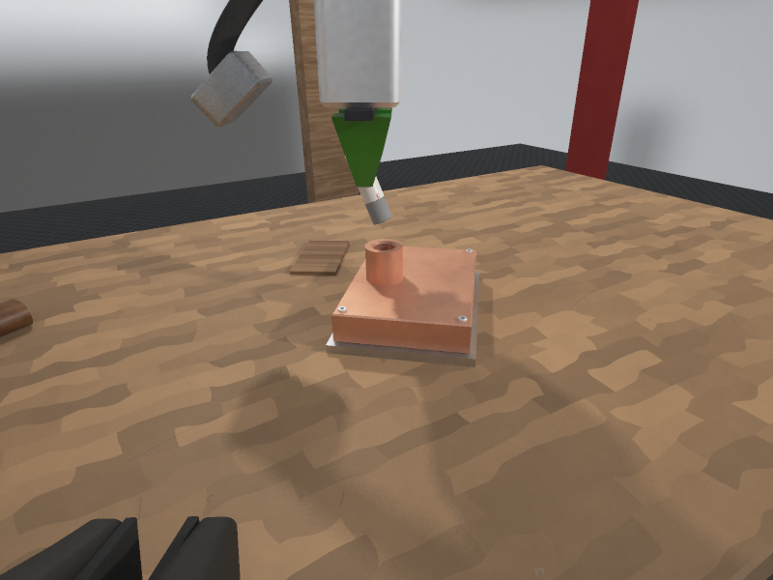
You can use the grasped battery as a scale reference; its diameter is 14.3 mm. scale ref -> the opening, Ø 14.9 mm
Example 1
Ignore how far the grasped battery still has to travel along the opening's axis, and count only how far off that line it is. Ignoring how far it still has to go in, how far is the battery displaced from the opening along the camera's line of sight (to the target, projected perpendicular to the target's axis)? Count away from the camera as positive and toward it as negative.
+11.7 mm
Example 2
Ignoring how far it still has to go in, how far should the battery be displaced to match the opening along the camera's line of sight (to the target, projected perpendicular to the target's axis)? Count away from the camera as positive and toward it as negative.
-11.7 mm
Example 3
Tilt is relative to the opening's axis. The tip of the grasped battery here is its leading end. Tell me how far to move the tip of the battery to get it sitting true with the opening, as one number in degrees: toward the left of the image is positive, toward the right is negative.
21°
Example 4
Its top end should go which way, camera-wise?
Toward the camera.
